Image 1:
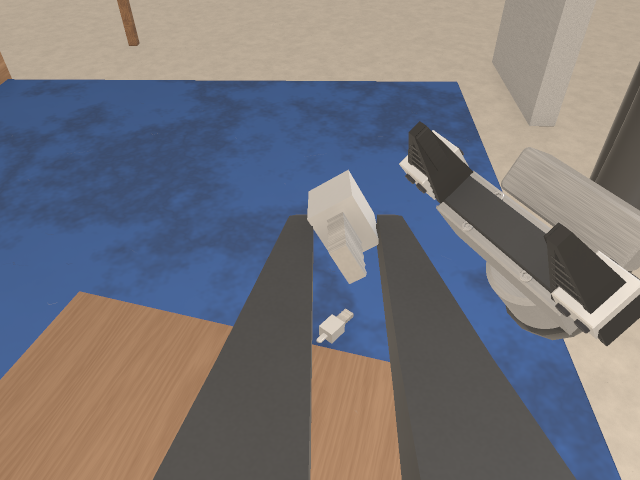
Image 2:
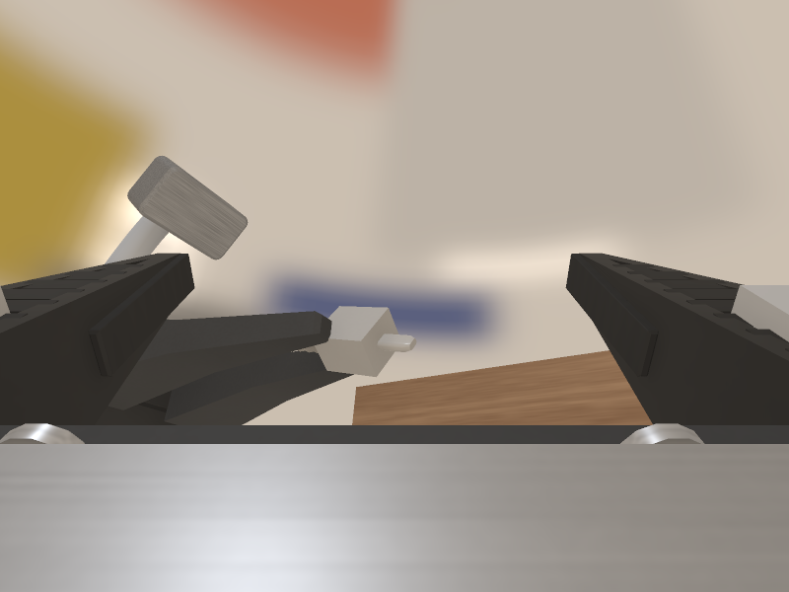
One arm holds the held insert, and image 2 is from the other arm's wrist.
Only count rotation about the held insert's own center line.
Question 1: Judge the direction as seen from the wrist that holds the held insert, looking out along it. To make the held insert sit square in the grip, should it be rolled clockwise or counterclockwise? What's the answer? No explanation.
Clockwise

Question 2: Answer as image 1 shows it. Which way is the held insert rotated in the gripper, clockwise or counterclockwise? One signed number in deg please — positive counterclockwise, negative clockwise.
30.3
